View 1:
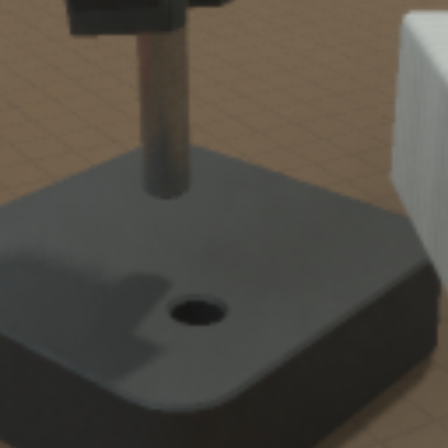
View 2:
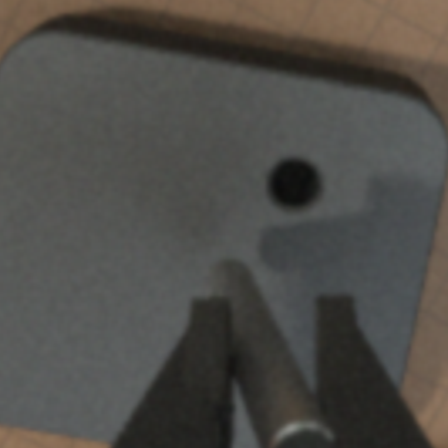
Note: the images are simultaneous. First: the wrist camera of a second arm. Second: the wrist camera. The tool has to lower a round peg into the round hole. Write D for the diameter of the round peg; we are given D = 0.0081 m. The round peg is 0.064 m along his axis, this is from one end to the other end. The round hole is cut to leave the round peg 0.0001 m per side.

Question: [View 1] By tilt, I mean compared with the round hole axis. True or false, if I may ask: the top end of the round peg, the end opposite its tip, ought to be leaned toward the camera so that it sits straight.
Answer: False
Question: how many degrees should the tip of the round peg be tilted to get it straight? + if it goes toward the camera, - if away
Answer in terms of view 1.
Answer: +10°
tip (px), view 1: (166, 186)
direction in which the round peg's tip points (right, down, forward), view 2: [-0.19, -0.11, 0.98]
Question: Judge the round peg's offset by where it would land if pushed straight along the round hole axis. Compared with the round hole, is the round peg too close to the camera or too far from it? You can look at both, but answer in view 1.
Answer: Too far
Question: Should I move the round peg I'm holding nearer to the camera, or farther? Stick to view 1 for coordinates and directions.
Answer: I should move it nearer.
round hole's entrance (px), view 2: (295, 185)
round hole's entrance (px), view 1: (197, 309)
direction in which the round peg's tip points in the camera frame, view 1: [0.03, 0.93, 0.38]
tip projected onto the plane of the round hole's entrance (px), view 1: (165, 263)
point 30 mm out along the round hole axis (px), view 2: (296, 243)
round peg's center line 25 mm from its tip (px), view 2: (251, 337)
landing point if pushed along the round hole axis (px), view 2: (232, 254)
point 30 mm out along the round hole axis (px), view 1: (201, 129)
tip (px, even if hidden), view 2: (228, 283)
